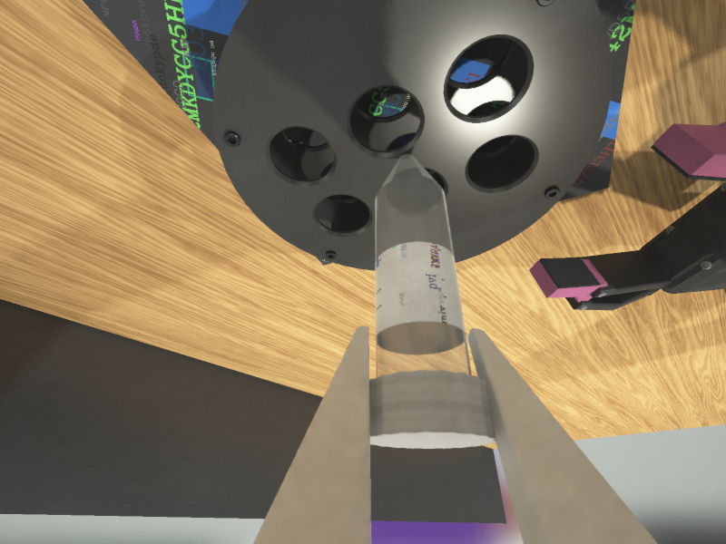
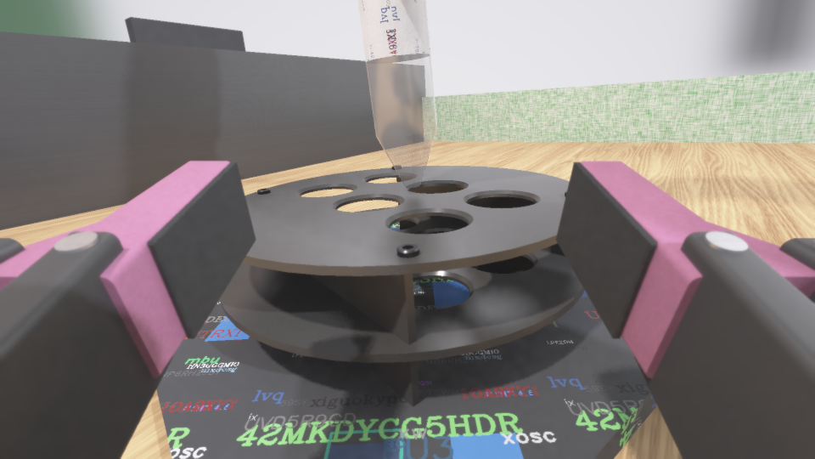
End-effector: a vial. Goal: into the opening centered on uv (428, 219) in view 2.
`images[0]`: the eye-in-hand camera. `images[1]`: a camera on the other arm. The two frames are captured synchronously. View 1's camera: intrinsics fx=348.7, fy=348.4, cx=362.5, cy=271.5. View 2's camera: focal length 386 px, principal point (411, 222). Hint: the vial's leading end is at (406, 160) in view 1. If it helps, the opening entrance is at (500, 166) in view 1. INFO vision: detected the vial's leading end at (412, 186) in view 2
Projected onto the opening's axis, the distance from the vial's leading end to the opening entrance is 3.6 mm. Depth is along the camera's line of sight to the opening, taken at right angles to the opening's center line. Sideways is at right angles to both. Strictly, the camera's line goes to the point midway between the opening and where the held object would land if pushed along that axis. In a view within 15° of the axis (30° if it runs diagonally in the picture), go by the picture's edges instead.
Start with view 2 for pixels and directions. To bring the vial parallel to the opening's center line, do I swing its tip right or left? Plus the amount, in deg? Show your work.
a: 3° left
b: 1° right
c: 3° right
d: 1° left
Tip at (412, 186)
50 mm back along its center line: (400, 75)
If it were straight, that would be at (406, 74)
The difference has a component of 6.3 px left
At about 2.28 px/mm, that's 6.3 / 2.28 = 2.8 mm
Its back end leans asin(2.8 / 50) = 3° that way, so its tip points right
So: a
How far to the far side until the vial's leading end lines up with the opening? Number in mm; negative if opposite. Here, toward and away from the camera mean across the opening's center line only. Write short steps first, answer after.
View 2: tip at (412, 186), opening at (428, 219)
View 1: tip at (406, 160), opening at (500, 166)
Let g be the gap along the axis, d the offset away from view 2's camera, and s the offset to the right in view 2
s ≈ -5.9 mm
In view 2 it looks 16.3 mm out along the axis: 0.96 g + 0.29 d + 0.01 s = 16.3
In view 1 it looks -18.3 mm out along the axis: 0.67 g - 0.53 d - 0.52 s = -18.3
Solving: g = 3.5 mm, d = 44.8 mm
So: -44.8
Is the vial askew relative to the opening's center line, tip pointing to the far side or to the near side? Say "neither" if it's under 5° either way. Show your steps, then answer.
If it were straight, the vial would be seen about 78° from end-on
It's seen about 78° from end-on
Its back end leans 78 - 78 = 0°
So: neither
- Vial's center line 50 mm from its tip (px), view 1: (413, 250)
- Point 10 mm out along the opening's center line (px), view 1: (505, 180)
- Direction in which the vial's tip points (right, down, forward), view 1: [0.02, -0.84, 0.54]
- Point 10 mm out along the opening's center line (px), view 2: (427, 193)
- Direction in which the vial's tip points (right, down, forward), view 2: [0.11, 0.95, 0.30]
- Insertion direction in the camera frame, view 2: [0.06, 0.95, 0.29]
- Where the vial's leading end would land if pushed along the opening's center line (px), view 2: (413, 193)
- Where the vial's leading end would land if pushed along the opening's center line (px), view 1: (406, 155)
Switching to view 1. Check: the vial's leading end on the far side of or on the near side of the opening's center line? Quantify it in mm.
Near side, 21.5 mm
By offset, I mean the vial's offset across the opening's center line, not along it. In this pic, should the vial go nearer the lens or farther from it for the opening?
Farther
